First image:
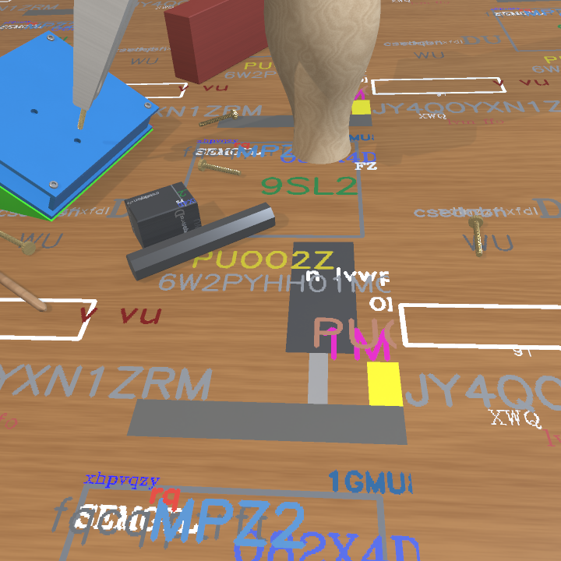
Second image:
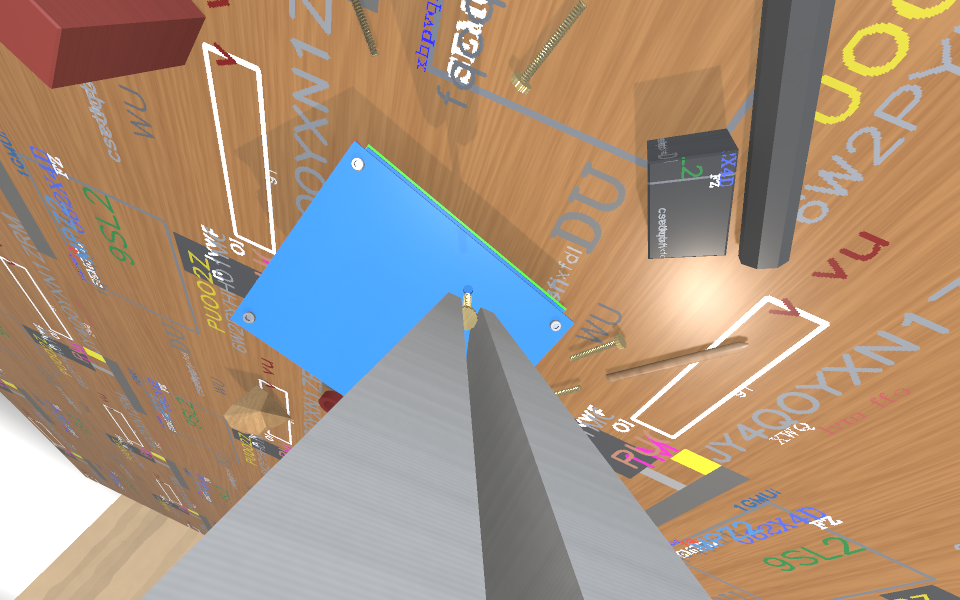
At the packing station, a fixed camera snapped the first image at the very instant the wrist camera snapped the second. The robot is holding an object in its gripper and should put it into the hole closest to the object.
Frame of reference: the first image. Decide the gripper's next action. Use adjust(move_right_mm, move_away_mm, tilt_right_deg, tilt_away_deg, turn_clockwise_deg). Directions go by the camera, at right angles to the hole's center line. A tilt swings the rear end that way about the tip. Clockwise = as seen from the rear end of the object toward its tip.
adjust(0.2, 0.0, 0, 0, 0)
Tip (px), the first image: [79, 127]
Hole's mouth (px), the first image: [77, 140]
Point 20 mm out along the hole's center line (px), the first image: [83, 115]
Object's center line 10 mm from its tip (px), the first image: [82, 114]
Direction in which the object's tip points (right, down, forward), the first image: [-0.43, 0.51, 0.75]
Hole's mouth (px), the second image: [468, 289]
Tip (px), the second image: [467, 296]
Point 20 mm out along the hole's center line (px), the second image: [467, 303]
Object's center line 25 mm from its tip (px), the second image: [465, 317]
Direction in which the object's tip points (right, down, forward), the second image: [-0.02, -0.26, 0.96]
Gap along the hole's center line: 10 mm
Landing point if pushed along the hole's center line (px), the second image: [467, 290]
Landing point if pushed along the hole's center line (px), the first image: [77, 140]
